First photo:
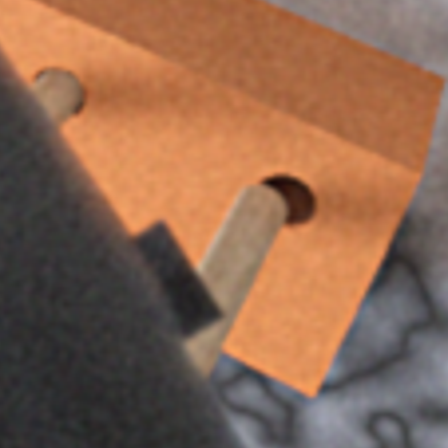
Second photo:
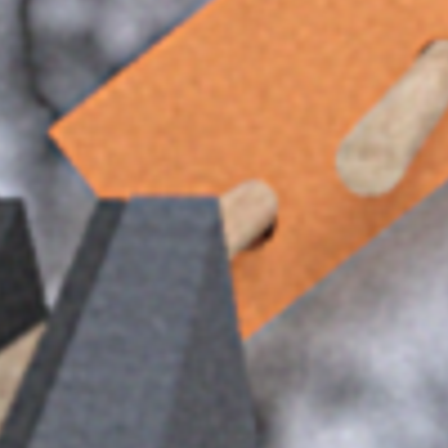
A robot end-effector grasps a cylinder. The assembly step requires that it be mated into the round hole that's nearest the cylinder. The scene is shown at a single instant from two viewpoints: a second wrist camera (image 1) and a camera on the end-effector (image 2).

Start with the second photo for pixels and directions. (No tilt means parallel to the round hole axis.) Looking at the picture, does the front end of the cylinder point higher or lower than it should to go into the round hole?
lower

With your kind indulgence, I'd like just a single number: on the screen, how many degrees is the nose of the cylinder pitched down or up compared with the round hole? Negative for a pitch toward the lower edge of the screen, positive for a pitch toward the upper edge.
-3°

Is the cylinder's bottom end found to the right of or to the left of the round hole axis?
right

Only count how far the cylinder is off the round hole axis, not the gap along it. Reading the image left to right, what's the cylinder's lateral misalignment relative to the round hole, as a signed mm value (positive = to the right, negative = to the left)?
+0.8 mm

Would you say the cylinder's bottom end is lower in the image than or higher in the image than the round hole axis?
higher

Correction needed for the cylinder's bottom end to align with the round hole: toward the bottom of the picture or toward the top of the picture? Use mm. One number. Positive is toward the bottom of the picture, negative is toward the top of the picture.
1.9
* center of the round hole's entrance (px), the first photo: (286, 201)
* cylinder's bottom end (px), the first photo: (261, 207)
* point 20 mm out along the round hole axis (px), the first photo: (238, 315)
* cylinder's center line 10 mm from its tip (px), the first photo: (232, 262)
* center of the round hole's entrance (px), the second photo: (247, 223)
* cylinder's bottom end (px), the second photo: (252, 205)
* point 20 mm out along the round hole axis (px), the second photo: (185, 286)
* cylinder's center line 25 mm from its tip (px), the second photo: (173, 268)
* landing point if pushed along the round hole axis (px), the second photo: (255, 202)
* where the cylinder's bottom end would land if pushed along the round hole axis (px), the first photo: (264, 201)

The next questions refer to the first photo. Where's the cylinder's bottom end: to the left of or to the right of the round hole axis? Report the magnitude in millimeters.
1.8 mm left
